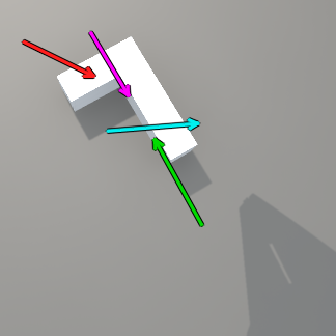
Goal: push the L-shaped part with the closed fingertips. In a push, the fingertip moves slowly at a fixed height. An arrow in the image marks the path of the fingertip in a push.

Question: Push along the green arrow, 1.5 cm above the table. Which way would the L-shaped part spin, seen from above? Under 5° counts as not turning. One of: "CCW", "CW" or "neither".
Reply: neither
